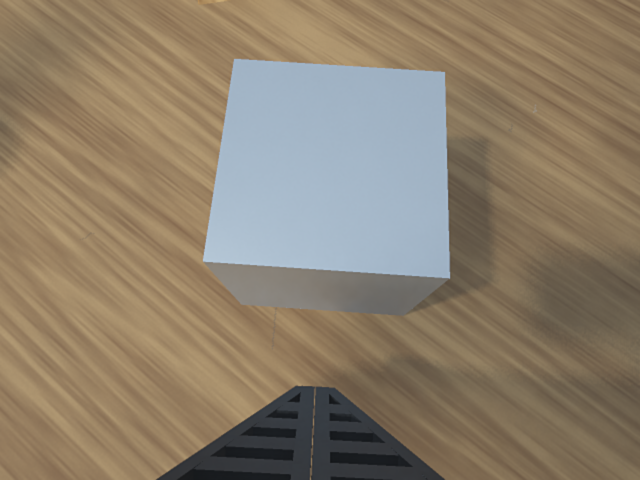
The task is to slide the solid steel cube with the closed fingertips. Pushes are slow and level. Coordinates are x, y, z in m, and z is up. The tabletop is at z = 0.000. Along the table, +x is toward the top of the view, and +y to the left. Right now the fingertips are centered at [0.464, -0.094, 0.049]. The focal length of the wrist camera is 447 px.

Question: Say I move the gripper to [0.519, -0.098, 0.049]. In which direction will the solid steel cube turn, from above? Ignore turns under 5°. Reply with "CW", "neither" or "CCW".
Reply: neither

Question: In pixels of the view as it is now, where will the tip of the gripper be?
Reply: [328, 201]
